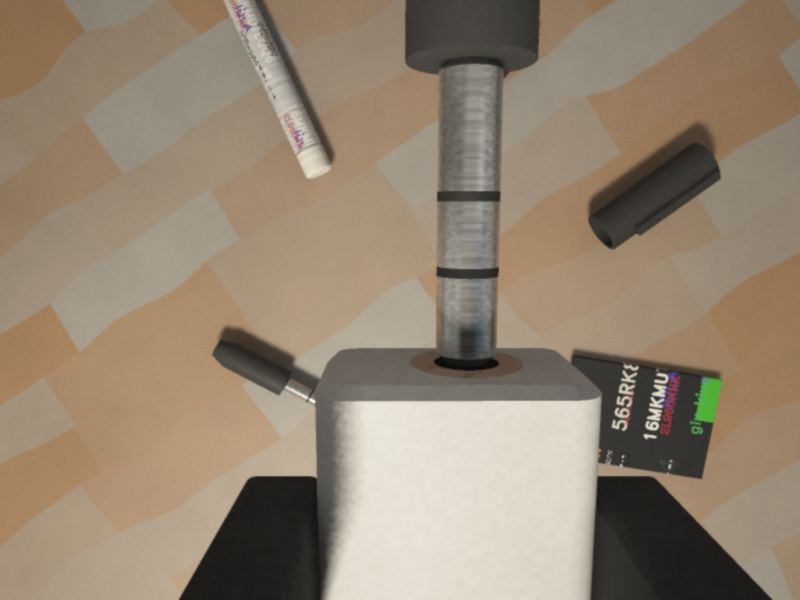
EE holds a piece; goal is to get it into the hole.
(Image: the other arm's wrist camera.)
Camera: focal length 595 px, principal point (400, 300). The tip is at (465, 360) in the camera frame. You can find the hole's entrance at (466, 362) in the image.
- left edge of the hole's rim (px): (433, 361)
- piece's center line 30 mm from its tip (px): (470, 61)
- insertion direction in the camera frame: [0.00, 0.99, 0.15]

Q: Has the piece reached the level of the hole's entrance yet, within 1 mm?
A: yes
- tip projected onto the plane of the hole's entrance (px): (465, 362)
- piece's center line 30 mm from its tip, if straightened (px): (470, 61)
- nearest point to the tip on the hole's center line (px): (466, 361)
